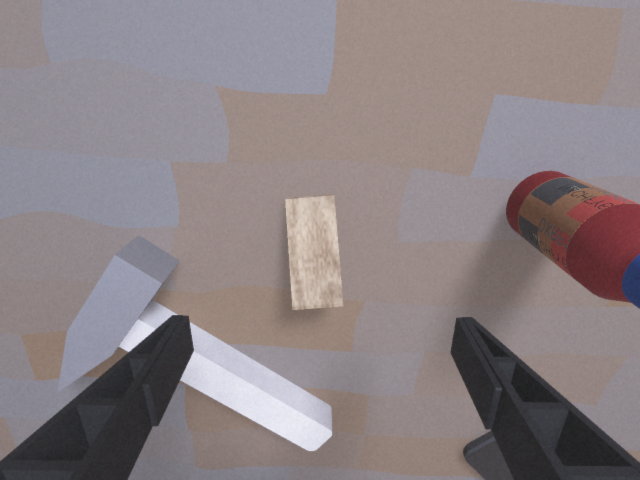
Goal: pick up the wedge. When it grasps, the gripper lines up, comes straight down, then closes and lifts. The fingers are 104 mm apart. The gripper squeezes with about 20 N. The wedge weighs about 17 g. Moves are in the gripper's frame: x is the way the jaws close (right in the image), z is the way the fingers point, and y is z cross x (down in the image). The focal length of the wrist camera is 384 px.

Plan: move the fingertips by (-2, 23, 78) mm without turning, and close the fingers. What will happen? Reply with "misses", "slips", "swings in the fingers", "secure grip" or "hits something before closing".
secure grip

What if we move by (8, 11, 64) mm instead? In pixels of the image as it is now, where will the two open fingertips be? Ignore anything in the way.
(244, 279) and (429, 280)

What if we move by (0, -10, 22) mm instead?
(204, 283) and (440, 285)

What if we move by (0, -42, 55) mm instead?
(216, 193) and (429, 194)

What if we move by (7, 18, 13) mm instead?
(220, 347) and (452, 349)

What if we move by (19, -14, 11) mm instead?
(242, 289) and (496, 291)

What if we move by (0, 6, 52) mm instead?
(224, 282) and (420, 284)

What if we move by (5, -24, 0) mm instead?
(196, 279) and (474, 281)

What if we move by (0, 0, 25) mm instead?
(208, 300) and (436, 301)
